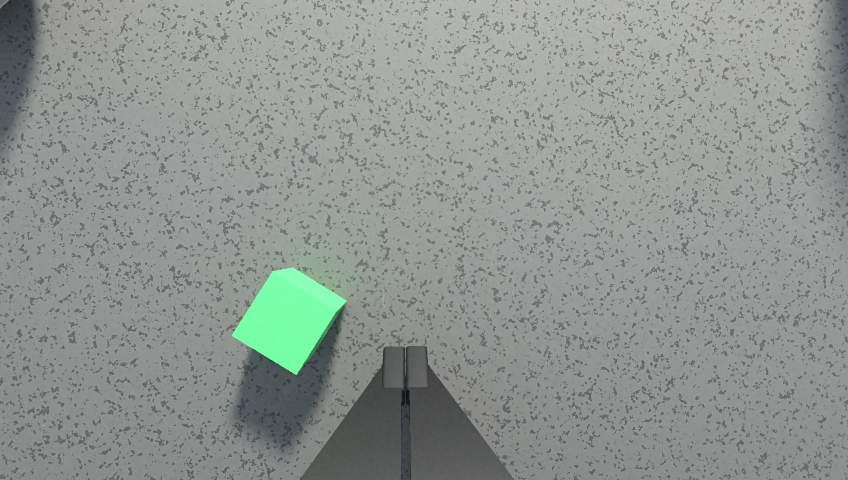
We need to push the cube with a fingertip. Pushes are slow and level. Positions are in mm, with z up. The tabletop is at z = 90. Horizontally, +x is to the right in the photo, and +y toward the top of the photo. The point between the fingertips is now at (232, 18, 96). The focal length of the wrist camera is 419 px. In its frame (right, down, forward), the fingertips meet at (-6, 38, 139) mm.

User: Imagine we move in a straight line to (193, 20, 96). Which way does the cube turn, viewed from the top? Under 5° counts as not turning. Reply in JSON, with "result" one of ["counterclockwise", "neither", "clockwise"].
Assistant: {"result": "clockwise"}

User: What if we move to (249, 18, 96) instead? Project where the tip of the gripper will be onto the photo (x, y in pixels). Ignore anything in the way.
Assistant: (457, 353)
